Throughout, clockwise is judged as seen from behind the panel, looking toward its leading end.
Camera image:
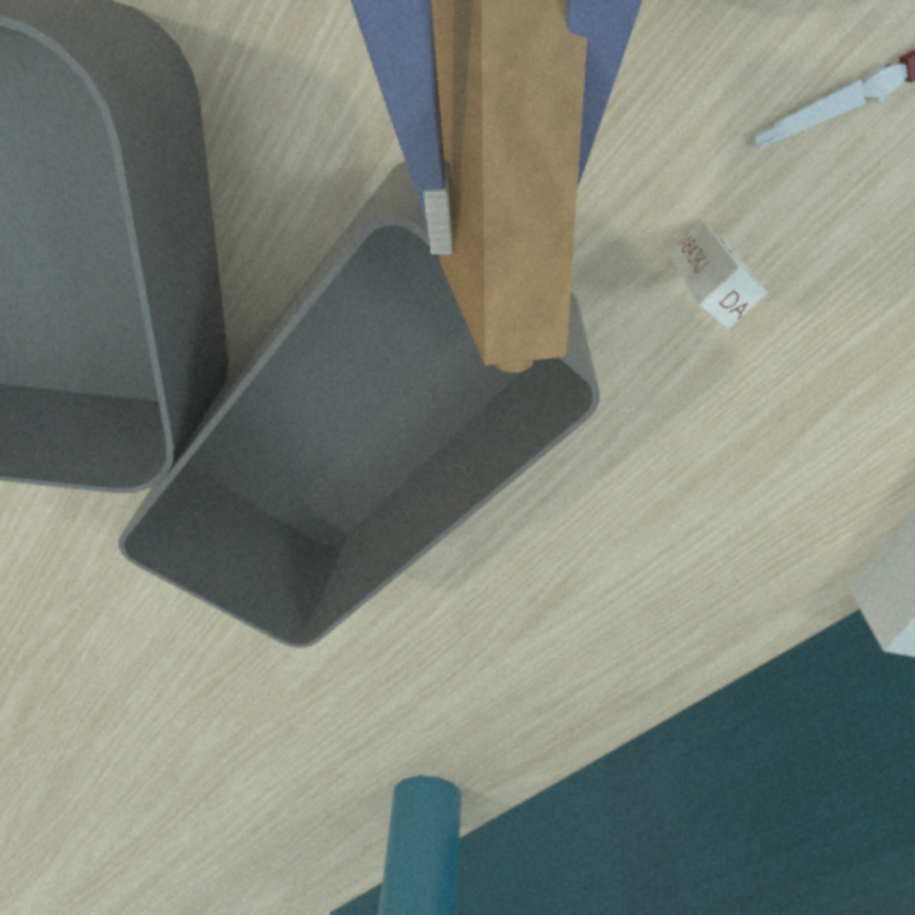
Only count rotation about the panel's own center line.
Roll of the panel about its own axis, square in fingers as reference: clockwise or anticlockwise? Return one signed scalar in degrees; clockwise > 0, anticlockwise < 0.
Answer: -12
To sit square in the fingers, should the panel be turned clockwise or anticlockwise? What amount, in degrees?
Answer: 12° clockwise
